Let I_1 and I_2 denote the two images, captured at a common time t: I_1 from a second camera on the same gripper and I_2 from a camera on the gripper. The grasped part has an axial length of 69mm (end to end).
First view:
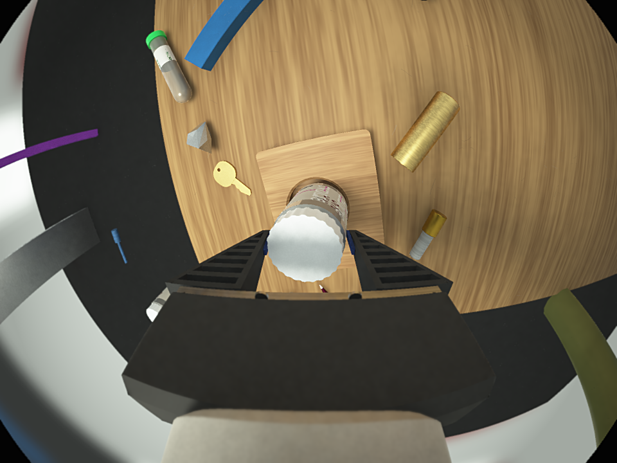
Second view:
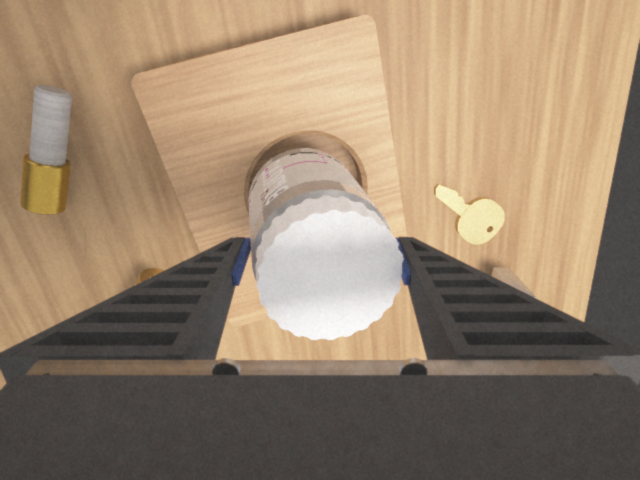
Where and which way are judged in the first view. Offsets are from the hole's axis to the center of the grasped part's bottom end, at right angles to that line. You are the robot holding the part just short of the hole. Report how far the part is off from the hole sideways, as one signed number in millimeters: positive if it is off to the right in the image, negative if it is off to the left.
+2.2 mm
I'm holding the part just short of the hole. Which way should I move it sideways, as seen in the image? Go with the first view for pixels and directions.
Left.
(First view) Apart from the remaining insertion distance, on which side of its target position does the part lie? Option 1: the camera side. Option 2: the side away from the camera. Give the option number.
1
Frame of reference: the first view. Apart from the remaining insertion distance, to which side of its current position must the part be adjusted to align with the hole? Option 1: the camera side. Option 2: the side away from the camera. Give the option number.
2
